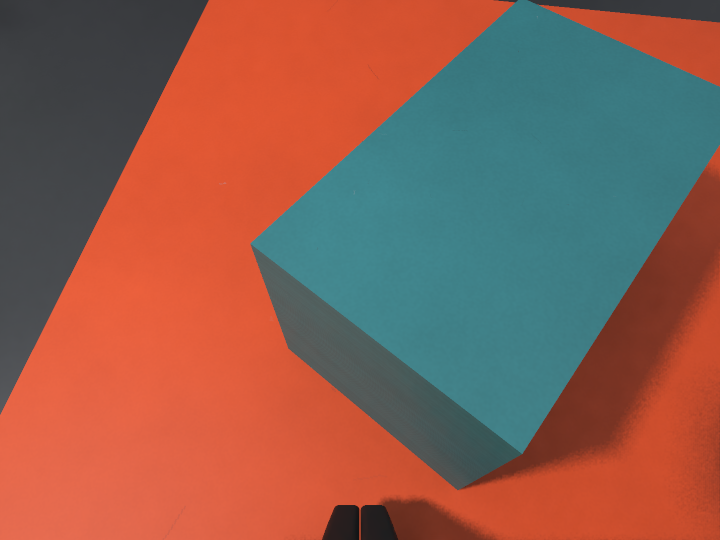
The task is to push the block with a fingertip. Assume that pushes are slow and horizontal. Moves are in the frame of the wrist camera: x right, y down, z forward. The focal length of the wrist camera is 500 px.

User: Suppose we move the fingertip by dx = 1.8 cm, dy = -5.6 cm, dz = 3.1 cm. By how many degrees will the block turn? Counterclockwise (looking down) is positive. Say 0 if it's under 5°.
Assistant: -12

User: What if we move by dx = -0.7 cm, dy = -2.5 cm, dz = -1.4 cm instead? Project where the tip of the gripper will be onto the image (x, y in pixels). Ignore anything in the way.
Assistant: (325, 445)

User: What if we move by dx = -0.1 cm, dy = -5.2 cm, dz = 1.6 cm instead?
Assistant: (358, 300)
